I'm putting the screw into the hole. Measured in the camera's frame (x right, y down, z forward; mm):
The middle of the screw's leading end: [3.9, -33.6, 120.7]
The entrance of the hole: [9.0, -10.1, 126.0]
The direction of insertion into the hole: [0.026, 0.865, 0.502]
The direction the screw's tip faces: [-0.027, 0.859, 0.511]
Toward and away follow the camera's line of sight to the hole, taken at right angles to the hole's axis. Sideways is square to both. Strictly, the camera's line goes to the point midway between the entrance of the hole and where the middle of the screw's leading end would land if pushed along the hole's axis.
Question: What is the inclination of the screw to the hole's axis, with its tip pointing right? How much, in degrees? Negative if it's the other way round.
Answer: -3
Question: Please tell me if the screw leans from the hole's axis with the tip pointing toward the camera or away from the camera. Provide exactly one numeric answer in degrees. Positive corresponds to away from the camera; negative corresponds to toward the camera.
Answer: 0
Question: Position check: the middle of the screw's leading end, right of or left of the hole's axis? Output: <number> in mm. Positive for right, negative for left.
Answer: -4.8
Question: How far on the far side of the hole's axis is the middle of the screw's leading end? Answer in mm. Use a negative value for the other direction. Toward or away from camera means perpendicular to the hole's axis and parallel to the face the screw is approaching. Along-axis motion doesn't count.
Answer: 7.0
